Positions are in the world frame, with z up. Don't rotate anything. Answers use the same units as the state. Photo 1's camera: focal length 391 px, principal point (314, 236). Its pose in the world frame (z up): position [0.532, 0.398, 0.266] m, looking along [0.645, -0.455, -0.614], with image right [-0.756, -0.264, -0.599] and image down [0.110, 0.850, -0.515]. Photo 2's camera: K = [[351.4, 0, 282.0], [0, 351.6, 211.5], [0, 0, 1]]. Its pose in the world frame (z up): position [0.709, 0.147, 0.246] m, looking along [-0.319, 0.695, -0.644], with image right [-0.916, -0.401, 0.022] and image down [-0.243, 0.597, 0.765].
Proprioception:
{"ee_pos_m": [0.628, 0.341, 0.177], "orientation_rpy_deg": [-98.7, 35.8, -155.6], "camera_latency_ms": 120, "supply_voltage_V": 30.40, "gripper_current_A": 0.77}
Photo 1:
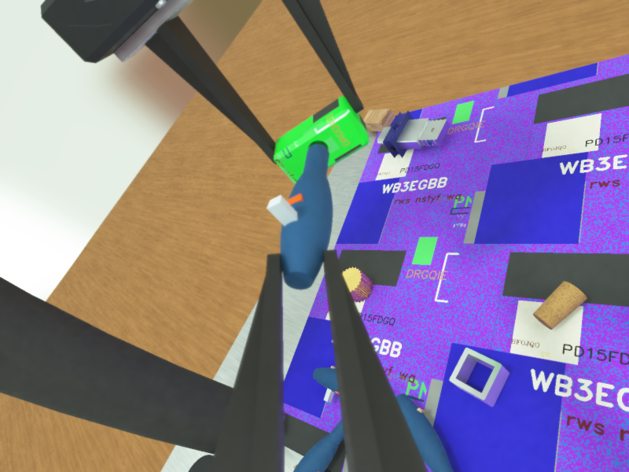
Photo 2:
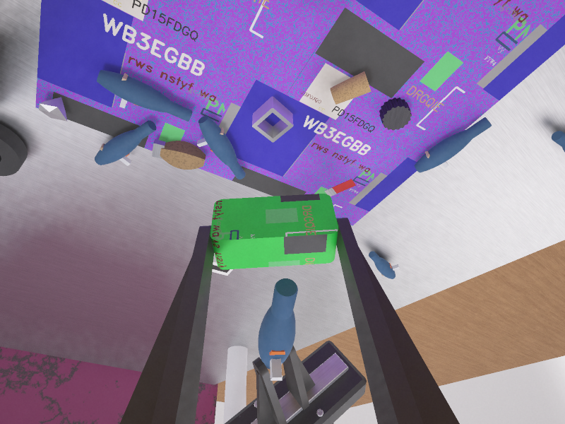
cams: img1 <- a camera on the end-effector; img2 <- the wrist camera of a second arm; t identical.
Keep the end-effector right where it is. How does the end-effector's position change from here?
[0.000, 0.000, 0.000]

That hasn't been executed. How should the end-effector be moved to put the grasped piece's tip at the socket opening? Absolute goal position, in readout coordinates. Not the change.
[0.639, 0.328, 0.168]
